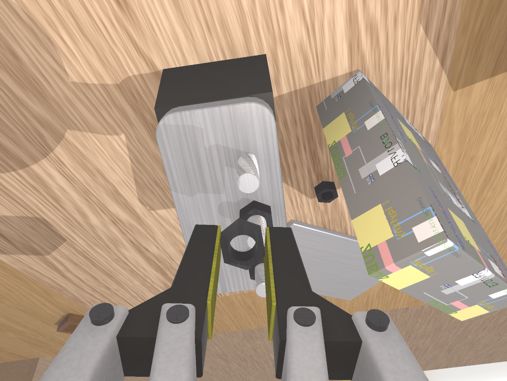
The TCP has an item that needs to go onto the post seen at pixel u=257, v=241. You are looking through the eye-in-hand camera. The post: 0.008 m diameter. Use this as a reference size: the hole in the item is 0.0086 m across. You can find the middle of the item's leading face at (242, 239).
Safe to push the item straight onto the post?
Not yet. Swing the item's back end 12 degrees away from the camera, pivoting on its leading end. Shift the item 5.0 mm right and 10.3 mm away from the camera. Then guide it straight on.

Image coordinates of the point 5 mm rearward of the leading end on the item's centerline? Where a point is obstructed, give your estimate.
(242, 245)

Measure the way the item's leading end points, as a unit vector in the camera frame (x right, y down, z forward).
[-0.04, -0.25, 0.97]

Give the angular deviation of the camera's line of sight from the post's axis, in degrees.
36 degrees

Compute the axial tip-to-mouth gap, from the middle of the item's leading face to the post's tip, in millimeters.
12.9 mm

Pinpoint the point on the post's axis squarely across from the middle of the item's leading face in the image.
(258, 264)

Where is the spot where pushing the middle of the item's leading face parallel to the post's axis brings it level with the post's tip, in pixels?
(243, 218)
